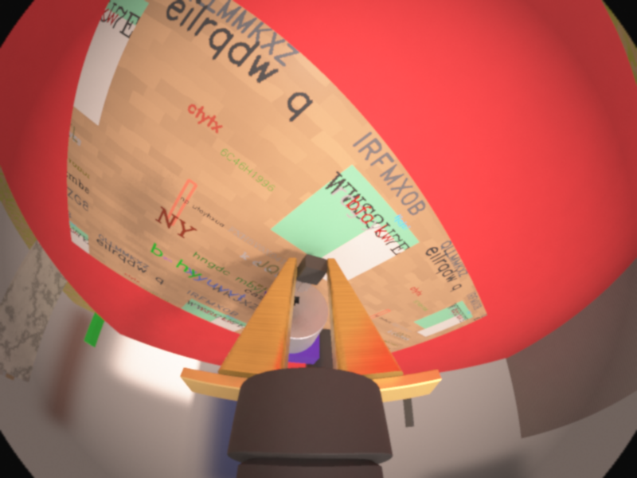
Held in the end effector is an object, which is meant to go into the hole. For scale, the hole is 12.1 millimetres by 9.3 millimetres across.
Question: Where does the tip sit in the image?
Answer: [300, 286]
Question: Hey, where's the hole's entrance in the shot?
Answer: [292, 299]
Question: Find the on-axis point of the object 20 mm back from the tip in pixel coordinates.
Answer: [309, 273]
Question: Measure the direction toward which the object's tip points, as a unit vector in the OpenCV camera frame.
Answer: [-0.40, 0.63, 0.66]
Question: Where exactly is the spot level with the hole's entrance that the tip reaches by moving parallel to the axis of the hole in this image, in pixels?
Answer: [297, 294]
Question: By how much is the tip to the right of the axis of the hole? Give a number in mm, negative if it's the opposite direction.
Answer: +3.3
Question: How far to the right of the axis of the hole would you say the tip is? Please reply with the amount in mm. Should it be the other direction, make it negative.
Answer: +3.3
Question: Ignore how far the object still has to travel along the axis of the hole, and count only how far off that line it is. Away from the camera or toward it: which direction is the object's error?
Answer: Away from the camera.
